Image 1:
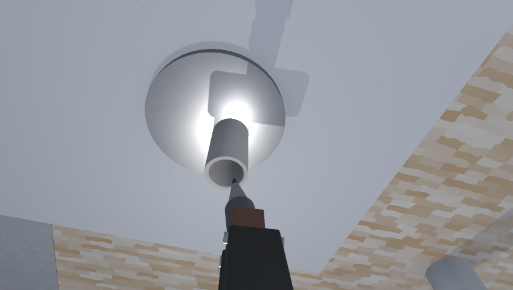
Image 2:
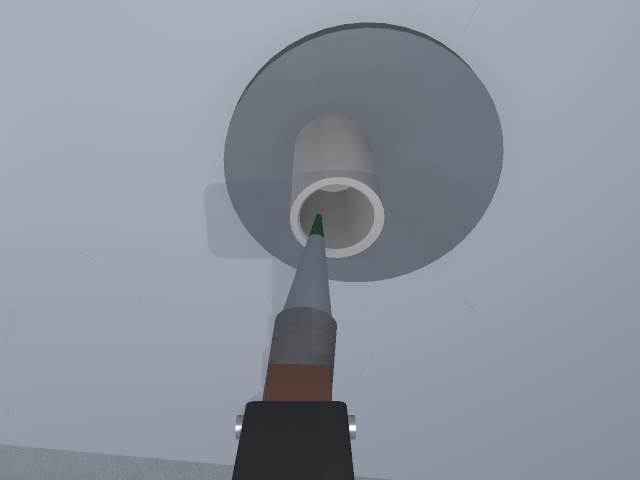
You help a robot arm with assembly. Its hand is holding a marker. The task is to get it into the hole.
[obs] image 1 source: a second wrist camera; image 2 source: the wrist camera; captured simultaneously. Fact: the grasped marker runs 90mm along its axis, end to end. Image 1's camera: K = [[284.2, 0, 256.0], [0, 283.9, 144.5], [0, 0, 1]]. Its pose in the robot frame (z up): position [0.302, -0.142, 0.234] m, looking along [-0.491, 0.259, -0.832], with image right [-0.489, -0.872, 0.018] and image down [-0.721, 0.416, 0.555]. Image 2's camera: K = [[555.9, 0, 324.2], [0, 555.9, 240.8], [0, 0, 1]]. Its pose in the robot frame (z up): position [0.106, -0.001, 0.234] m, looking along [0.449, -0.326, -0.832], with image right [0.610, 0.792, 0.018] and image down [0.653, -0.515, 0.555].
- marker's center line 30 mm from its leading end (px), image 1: (237,198)
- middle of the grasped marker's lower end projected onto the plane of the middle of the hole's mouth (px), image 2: (318,212)
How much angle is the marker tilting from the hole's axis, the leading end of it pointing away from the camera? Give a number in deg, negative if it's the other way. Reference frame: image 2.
-16.1
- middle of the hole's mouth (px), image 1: (226,174)
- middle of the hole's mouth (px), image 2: (337,219)
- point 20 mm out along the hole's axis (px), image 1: (224,192)
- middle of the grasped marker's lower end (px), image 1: (234,179)
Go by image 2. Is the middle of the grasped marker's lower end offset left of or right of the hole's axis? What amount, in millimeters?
left, 6.4 mm
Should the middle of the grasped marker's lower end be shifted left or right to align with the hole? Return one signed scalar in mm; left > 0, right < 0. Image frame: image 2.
-6.4
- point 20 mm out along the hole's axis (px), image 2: (339,251)
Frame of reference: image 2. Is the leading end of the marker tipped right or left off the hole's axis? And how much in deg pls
right, 6.3°
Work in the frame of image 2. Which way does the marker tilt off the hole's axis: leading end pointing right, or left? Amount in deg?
right, 6.3°
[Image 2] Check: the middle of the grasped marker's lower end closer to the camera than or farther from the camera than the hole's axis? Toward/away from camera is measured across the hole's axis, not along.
closer
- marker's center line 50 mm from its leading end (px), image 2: (303,342)
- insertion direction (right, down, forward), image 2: [-0.02, -0.55, 0.83]
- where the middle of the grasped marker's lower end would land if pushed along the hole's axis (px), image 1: (234,177)
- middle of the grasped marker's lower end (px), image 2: (318,215)
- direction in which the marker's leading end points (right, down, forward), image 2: [0.08, -0.76, 0.64]
